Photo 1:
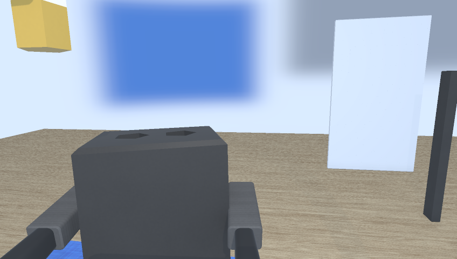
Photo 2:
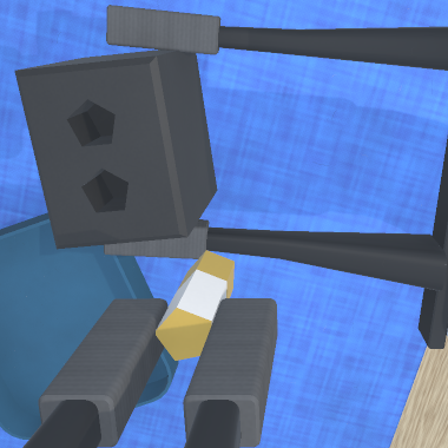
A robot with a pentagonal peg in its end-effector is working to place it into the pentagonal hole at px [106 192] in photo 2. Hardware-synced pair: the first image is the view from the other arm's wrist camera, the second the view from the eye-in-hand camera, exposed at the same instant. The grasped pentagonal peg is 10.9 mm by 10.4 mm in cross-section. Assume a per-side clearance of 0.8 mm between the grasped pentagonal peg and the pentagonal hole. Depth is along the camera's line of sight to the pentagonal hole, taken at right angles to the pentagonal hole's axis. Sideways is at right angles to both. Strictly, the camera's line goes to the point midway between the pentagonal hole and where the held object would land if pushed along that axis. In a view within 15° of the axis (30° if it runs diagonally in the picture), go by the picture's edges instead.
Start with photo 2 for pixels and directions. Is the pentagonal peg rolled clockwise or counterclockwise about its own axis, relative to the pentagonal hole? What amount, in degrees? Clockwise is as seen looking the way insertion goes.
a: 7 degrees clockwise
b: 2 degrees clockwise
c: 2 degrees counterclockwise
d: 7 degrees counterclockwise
d

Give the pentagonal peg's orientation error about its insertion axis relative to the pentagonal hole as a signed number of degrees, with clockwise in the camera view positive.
-7°

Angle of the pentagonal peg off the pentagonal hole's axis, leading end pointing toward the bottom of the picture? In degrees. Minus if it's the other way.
0

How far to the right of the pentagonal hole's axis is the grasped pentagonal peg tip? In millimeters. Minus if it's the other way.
33

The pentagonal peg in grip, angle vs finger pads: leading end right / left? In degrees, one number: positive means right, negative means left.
0

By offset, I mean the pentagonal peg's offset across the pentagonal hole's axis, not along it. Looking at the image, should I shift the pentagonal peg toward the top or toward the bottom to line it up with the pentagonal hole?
Shift it toward the top of the image.

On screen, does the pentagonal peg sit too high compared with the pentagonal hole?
No
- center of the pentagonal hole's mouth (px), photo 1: (131, 136)
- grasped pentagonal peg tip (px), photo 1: (45, 49)
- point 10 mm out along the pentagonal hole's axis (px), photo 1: (129, 110)
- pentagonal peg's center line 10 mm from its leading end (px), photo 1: (39, 6)
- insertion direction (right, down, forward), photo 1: [0.03, 0.99, 0.16]
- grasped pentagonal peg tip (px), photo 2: (213, 273)
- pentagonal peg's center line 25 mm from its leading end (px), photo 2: (187, 330)
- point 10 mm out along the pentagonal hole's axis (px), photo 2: (92, 204)
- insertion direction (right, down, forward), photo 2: [0.01, -0.27, 0.96]
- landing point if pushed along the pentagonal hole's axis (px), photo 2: (232, 229)
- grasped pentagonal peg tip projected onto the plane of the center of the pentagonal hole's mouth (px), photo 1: (59, 160)

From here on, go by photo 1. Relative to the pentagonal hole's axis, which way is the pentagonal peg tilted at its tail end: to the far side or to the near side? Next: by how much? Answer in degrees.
0 degrees
